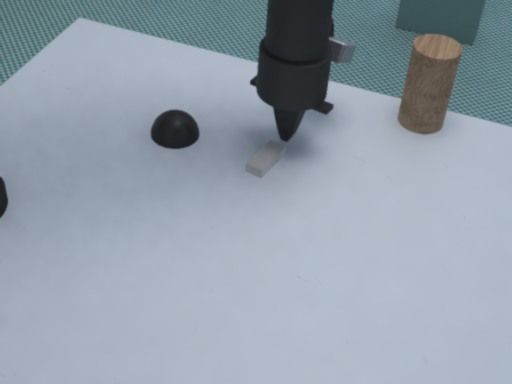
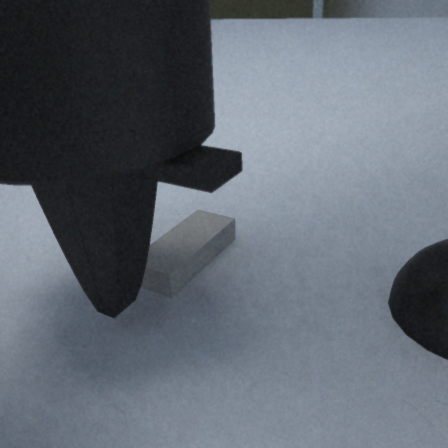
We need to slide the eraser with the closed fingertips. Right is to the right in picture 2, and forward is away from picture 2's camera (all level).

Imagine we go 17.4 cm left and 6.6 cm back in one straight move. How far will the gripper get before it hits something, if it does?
About 7.8 cm
